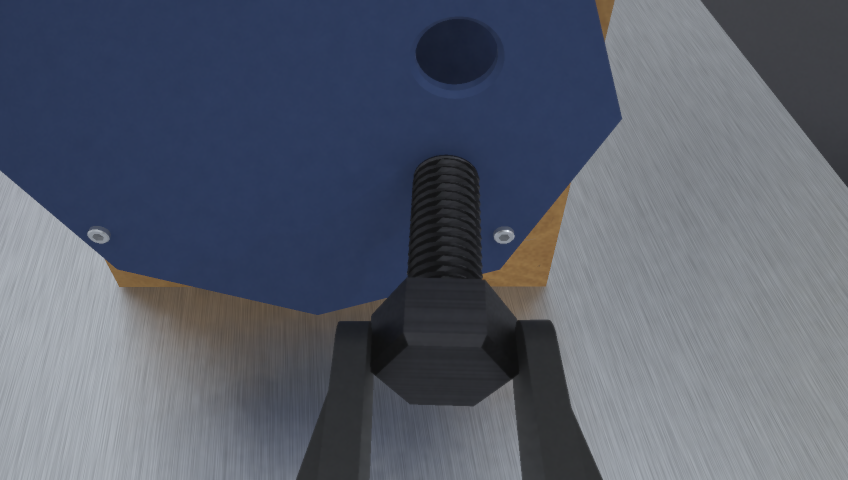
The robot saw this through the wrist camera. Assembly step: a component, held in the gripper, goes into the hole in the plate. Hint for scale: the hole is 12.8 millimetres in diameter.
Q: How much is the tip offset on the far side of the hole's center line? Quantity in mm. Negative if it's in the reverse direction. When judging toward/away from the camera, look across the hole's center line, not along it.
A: 23.0

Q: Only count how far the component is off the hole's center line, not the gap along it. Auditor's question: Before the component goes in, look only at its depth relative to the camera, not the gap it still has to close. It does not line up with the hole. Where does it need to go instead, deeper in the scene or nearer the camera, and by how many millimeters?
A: Nearer the camera, 23.0 mm

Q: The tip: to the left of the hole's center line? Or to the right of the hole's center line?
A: left

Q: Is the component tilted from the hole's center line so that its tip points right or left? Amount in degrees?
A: right, 2 deg

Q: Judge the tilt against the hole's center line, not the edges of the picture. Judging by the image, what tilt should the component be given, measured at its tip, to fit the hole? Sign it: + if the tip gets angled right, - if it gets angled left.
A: -2°

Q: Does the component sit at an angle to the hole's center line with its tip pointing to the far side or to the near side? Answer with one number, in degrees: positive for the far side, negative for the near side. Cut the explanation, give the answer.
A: 0
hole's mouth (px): (456, 59)
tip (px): (445, 177)
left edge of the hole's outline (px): (415, 62)
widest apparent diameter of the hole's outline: 84 px
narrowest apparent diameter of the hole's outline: 71 px
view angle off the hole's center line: 34 deg
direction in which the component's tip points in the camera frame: [0.03, -0.76, 0.65]
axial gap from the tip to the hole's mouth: 1.6 mm
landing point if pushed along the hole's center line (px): (445, 171)
